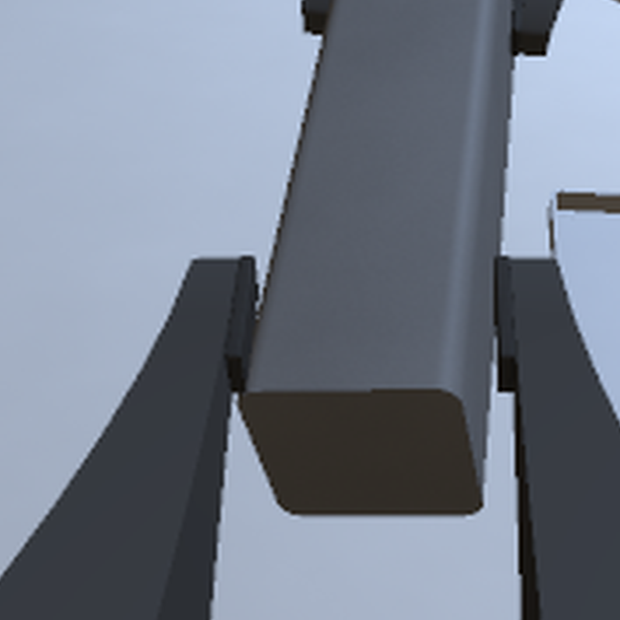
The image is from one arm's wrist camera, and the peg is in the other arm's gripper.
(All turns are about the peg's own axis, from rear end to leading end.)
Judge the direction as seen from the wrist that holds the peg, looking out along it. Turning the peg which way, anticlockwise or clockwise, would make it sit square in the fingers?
Anticlockwise
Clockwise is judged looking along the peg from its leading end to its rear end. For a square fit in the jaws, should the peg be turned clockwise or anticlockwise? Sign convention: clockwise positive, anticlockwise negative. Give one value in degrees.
11
